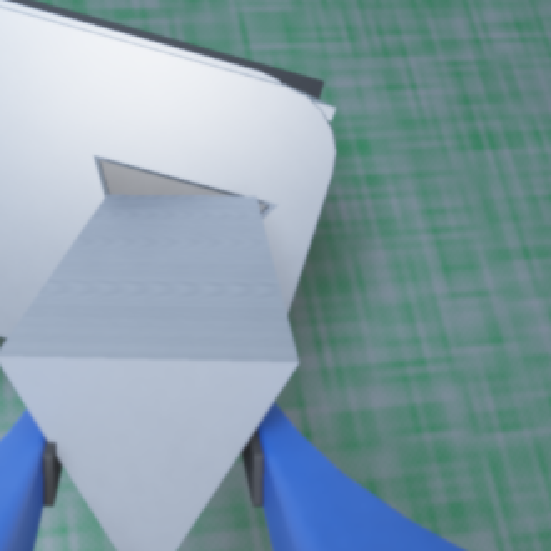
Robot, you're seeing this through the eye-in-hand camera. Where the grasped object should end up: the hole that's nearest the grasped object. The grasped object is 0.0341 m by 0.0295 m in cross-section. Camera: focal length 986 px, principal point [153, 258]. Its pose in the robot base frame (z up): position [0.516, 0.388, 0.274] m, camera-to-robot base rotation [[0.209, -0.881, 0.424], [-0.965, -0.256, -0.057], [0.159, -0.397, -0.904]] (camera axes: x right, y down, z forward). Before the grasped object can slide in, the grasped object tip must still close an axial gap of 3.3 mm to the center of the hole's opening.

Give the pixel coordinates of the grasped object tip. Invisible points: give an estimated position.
[181, 238]
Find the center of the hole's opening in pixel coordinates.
[171, 232]
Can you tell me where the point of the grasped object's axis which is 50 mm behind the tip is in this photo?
[171, 293]
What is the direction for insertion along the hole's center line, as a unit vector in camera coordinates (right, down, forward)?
[0.01, -0.24, 0.97]
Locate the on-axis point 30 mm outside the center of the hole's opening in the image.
[173, 263]
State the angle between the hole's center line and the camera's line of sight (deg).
12.1°
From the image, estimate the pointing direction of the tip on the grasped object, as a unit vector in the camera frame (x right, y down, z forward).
[0.06, -0.22, 0.97]
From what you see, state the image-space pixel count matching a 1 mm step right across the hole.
4.3
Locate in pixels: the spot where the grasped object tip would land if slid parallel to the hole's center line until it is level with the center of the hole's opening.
[180, 234]
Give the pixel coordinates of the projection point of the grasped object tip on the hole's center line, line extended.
[171, 235]
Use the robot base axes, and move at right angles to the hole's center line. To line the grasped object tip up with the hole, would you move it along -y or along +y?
+y
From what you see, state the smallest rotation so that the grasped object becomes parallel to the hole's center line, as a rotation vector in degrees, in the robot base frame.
[3, 0, 2]
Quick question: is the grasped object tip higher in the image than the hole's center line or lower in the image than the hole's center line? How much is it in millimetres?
lower, 0.6 mm
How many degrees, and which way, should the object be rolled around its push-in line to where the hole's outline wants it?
15.2° clockwise.
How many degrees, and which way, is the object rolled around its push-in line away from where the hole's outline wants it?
15.2° counterclockwise.
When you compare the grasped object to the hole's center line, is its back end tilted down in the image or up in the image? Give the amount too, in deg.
up, 0.9°
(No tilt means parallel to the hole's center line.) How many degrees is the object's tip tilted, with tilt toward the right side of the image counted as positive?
3.2°
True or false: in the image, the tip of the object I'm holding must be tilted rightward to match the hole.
False
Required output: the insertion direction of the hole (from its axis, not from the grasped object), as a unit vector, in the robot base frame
[0.62, 0.00, -0.78]
